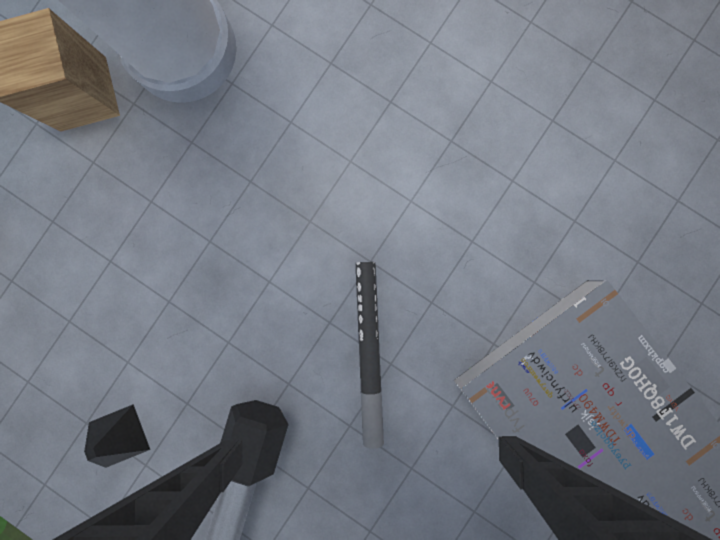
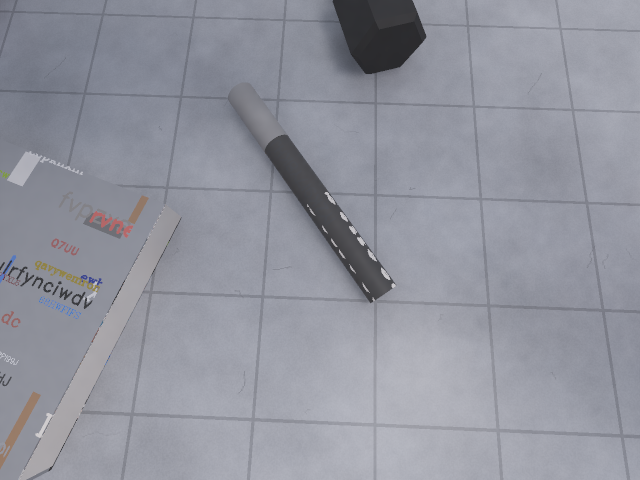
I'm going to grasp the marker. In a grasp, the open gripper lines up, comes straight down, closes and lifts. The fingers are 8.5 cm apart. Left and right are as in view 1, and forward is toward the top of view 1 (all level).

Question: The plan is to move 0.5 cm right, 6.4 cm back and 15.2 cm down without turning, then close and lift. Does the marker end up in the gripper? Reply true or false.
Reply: true

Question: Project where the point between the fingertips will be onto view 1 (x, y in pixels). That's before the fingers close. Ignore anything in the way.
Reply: (374, 435)

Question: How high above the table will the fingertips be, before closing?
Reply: 0.7 cm
